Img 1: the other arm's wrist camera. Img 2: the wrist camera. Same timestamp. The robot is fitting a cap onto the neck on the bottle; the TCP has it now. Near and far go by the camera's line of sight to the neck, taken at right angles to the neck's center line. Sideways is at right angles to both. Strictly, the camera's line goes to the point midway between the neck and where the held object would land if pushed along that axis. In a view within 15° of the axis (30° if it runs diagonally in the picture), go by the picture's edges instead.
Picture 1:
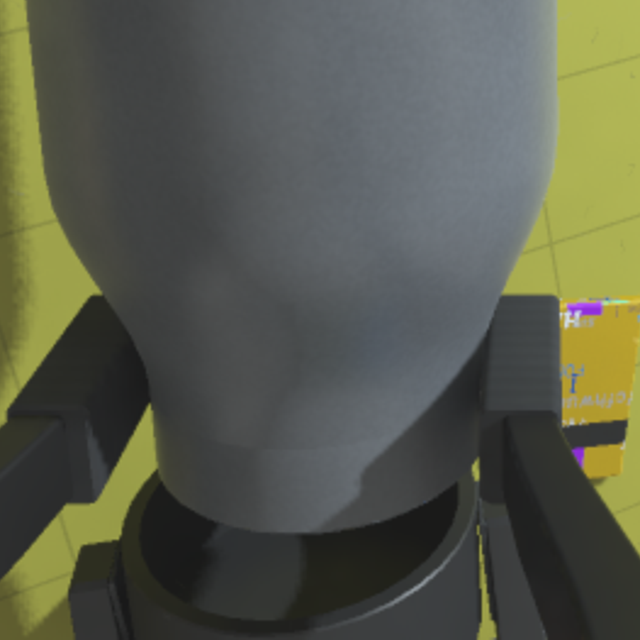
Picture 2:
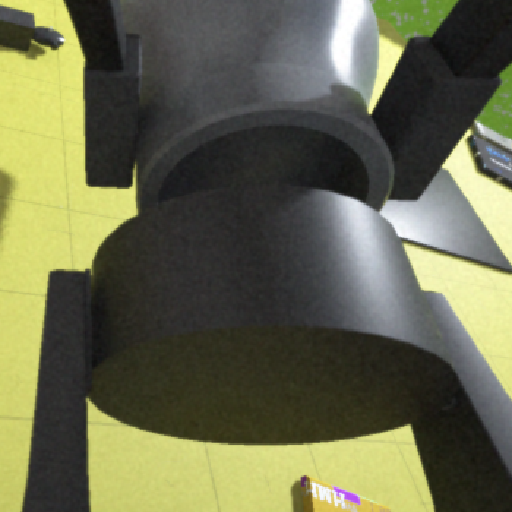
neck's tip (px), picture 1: (325, 438)
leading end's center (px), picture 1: (302, 502)
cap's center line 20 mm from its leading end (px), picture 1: (313, 617)
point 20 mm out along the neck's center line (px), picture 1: (332, 569)
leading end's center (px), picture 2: (235, 276)
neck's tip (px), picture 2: (257, 203)
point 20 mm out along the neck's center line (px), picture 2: (279, 299)
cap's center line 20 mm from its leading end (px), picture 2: (254, 398)
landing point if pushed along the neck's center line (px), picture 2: (225, 220)
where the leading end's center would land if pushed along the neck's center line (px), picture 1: (297, 420)

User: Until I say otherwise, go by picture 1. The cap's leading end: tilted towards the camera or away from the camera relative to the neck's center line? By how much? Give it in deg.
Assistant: towards, 4.6°

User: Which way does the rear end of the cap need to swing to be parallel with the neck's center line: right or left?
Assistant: left

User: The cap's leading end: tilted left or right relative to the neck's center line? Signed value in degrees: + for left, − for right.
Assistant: 1.8

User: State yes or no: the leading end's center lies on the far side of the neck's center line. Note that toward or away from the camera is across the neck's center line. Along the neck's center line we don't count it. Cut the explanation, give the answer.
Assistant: yes

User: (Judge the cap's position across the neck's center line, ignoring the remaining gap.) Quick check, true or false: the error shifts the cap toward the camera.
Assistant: False

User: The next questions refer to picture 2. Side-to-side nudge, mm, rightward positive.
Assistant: 5.9 mm

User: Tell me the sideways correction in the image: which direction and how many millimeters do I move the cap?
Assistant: Right, 5.9 mm
